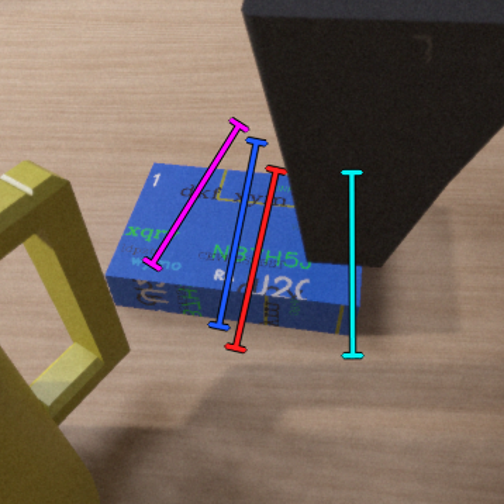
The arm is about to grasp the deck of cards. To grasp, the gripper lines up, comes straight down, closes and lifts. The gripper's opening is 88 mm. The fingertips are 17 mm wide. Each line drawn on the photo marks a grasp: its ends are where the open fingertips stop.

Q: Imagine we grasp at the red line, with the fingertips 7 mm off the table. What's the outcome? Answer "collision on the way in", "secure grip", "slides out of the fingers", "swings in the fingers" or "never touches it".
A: secure grip
